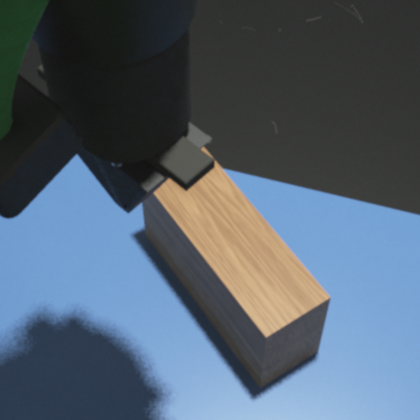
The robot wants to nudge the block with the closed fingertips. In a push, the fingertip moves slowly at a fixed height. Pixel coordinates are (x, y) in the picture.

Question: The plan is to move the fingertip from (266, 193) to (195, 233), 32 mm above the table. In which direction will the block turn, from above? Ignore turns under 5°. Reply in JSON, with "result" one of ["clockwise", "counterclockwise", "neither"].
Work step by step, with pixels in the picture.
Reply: In the picture, it goes mostly left.
The center of mass is at (229, 263).
The push's line passes above the center of mass.
Pushing left, above the center of mass, turns it counterclockwise.
Answer: {"result": "counterclockwise"}
